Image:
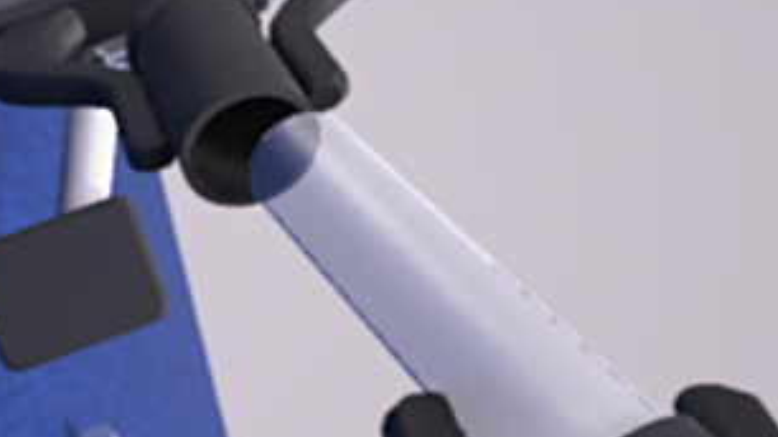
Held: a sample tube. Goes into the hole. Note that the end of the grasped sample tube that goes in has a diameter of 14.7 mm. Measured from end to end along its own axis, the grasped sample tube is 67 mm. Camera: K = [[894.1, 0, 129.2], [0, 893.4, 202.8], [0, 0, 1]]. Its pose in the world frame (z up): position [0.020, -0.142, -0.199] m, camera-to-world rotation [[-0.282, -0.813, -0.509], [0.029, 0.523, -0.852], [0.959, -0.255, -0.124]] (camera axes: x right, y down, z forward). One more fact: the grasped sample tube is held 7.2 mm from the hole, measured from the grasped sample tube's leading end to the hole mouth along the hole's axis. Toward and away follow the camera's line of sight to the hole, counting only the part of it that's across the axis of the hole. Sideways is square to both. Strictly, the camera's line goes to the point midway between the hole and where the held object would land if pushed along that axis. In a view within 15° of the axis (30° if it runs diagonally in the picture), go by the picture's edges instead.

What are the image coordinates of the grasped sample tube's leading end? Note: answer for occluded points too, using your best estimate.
[293, 156]
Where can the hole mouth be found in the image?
[251, 149]
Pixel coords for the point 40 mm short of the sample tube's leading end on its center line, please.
[499, 367]
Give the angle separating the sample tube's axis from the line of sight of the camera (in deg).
48 degrees
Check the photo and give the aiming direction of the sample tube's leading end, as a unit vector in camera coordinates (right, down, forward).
[-0.39, -0.57, 0.72]
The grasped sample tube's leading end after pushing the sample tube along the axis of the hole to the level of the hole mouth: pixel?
[276, 127]
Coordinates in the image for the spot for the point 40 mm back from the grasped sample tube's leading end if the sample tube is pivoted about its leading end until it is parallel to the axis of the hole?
[429, 384]
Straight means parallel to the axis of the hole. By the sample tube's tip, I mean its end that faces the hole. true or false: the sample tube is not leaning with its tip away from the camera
true
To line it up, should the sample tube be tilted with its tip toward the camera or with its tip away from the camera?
Tilt it 6° with its tip away from the camera.
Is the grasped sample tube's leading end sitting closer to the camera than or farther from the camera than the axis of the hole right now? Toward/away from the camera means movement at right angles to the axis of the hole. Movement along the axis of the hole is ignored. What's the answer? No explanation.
closer
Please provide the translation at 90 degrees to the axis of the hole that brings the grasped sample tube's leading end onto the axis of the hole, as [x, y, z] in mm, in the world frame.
[-2.4, 0.2, -4.2]
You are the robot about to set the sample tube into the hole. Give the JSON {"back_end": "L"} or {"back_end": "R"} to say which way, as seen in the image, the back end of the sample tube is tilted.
{"back_end": "R"}
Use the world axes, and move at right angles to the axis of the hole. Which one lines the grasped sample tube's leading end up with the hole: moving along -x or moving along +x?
-x
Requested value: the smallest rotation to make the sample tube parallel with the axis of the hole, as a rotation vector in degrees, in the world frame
[-11, -1, -3]
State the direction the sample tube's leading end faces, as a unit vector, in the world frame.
[0.21, -0.93, -0.31]
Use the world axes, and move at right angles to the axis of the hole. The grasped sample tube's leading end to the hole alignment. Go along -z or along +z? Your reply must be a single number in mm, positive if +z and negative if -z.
-4.2
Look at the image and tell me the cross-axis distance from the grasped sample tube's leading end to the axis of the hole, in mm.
4.8 mm
